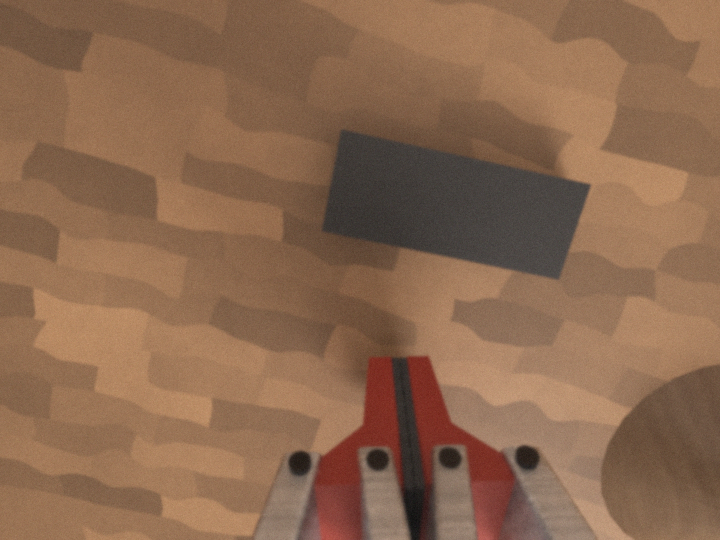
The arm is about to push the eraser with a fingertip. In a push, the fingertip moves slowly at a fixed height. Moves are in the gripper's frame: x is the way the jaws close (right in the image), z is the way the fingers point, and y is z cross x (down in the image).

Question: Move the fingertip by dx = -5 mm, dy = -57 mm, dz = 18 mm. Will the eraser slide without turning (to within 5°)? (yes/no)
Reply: no

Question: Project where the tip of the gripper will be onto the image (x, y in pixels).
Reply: [378, 157]

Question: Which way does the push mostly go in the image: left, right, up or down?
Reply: up

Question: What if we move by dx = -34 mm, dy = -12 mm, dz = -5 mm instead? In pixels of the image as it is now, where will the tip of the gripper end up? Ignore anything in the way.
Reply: [263, 373]
